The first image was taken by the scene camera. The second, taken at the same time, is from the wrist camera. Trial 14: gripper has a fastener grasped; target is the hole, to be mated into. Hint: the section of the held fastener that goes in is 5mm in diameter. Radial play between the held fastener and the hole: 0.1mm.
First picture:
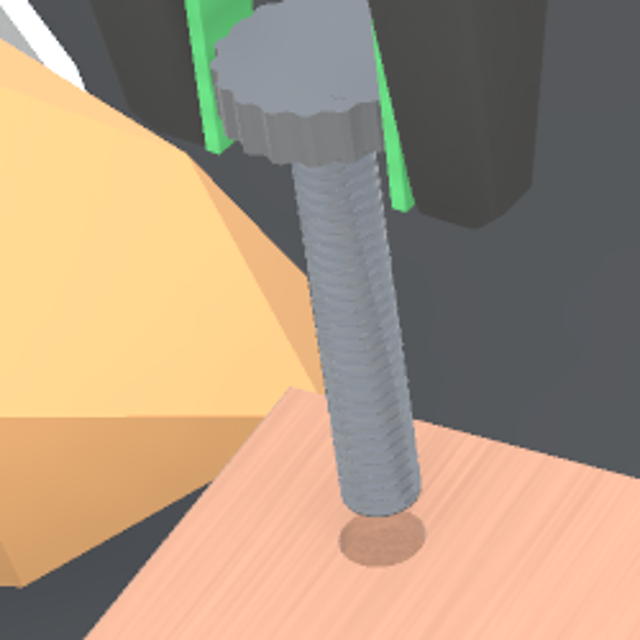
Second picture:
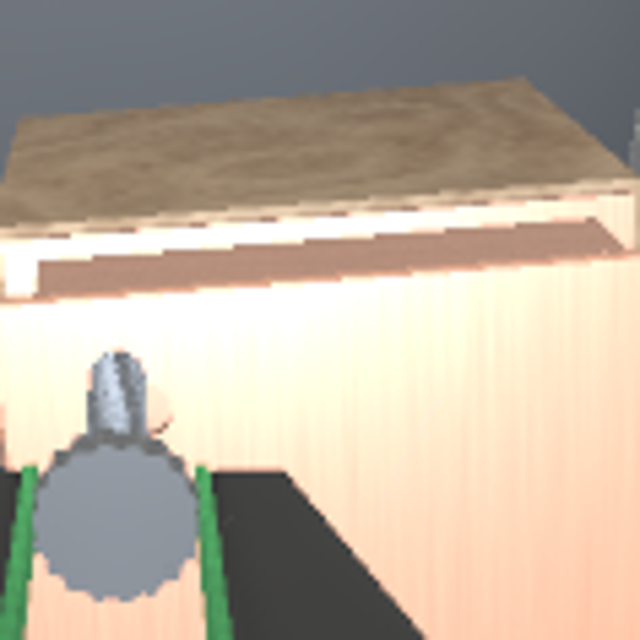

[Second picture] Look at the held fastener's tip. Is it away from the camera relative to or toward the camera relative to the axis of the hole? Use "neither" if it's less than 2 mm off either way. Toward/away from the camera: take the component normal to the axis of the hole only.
Toward

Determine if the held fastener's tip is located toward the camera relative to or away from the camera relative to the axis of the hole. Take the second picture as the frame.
Toward

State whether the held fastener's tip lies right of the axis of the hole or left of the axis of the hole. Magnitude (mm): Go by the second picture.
Left, 2 mm

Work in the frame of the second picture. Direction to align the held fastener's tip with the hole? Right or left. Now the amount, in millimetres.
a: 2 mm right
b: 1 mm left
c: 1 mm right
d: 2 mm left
a

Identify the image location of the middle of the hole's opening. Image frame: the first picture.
(382, 537)

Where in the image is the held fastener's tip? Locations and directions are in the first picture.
(381, 492)

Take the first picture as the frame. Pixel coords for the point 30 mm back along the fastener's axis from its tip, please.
(324, 92)

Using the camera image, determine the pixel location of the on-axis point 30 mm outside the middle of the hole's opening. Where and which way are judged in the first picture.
(324, 135)

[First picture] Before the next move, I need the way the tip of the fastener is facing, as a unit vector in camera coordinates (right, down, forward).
[0.04, 0.78, 0.63]

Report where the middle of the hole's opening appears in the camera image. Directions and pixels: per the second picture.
(141, 411)

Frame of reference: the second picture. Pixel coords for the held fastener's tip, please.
(117, 376)

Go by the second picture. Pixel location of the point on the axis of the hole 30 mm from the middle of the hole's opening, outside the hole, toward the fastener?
(145, 550)

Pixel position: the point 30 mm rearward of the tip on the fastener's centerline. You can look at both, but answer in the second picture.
(116, 510)

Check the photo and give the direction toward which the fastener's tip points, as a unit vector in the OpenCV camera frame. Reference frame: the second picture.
[0.00, -0.39, 0.92]

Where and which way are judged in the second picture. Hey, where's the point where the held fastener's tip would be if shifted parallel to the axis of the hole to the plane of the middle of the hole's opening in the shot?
(117, 375)

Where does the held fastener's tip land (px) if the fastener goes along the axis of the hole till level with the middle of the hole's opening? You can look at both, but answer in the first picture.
(382, 494)

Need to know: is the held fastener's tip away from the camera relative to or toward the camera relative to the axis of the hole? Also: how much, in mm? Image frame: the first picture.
Away, 4 mm
